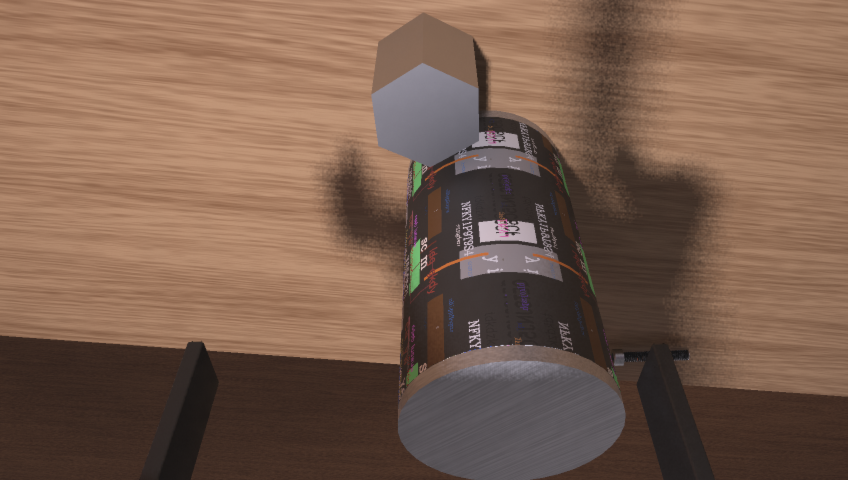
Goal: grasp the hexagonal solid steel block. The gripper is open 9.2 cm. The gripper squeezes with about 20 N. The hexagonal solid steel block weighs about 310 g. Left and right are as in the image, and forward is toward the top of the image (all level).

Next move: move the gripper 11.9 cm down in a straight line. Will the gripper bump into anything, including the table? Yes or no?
No
